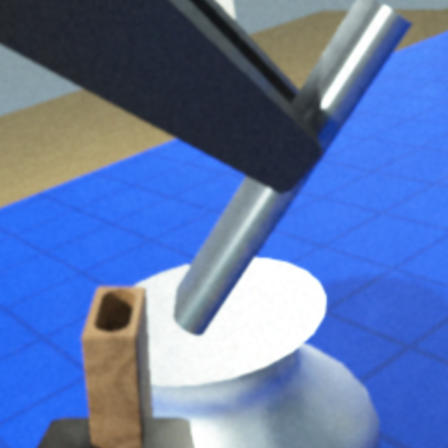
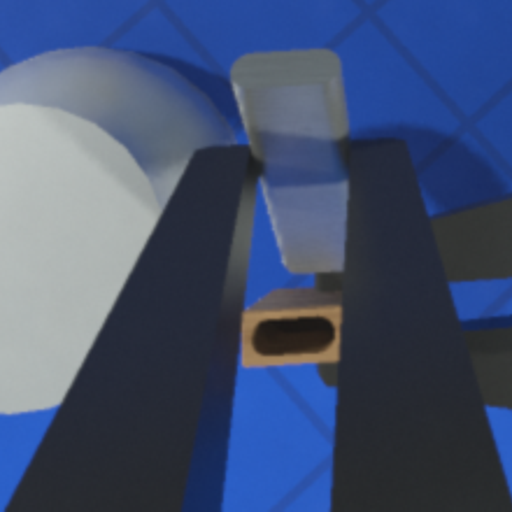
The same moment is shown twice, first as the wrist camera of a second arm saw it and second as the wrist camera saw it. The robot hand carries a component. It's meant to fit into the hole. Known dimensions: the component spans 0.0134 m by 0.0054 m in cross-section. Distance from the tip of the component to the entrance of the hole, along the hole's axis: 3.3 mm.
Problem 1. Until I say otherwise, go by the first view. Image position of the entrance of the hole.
(115, 309)

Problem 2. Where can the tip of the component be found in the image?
(190, 309)

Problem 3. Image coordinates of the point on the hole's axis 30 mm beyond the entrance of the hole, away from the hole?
(101, 124)

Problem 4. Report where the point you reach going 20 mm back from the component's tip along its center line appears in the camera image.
(259, 202)

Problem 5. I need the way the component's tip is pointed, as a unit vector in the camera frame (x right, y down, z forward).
[-0.50, 0.77, 0.40]

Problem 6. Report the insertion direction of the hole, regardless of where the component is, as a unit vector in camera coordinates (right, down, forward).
[0.00, 0.89, 0.45]

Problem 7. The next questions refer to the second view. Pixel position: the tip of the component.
(325, 256)

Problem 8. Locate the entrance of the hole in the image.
(293, 336)

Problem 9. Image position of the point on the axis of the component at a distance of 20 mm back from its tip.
(311, 192)

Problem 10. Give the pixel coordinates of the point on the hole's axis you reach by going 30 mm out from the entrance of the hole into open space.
(260, 374)

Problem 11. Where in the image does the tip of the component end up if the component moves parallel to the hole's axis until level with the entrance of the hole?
(327, 254)

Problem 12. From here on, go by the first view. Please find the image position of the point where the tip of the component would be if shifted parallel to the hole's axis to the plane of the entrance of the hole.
(190, 328)

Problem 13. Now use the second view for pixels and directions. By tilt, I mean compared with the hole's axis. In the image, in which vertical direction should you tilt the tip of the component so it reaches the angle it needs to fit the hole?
Up

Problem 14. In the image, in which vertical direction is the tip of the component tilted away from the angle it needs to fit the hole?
Down

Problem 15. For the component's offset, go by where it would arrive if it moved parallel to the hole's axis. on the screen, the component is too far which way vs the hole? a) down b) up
b

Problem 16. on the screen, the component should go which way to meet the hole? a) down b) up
a

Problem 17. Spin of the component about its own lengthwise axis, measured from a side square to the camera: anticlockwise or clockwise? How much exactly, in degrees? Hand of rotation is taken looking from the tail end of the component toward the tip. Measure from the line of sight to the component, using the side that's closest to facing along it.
12° clockwise

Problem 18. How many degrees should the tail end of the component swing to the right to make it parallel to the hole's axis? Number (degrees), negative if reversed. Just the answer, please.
1

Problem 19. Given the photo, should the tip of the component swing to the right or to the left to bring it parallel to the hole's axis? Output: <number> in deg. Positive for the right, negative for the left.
-1

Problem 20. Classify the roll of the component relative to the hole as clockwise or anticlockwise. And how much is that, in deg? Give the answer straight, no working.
1° anticlockwise

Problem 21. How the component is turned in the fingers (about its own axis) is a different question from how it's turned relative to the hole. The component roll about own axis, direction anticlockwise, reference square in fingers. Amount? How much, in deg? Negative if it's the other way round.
1

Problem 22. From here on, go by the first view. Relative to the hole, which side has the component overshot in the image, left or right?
Right

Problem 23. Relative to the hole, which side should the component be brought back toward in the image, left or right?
Left

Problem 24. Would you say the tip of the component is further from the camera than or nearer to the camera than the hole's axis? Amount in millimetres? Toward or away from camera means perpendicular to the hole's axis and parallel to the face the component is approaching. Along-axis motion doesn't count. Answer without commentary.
7.0 mm nearer

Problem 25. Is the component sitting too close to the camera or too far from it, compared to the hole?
Too close
